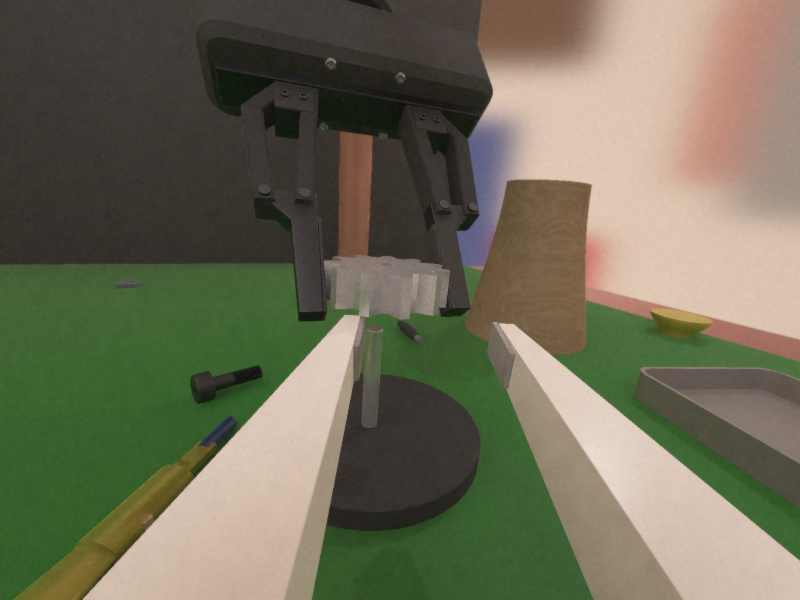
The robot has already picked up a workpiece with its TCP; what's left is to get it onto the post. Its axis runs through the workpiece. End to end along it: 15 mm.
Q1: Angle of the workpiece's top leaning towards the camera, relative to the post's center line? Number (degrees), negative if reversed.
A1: 0

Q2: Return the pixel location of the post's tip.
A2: [374, 328]

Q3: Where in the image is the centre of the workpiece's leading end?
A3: [385, 299]

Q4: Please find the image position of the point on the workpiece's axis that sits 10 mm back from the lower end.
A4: [386, 275]

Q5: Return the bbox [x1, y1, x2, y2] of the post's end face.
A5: [367, 326, 381, 330]

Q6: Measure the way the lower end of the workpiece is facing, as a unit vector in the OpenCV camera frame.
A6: [-0.08, 0.96, 0.25]

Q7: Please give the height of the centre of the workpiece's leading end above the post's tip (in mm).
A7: 13.1

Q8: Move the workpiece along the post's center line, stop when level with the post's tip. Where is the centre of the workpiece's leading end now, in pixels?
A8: [383, 330]

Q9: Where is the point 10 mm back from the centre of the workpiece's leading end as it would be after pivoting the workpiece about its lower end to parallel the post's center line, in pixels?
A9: [386, 275]

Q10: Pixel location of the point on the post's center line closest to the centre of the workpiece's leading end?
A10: [376, 298]

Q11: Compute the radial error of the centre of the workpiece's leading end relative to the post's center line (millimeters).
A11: 3.9
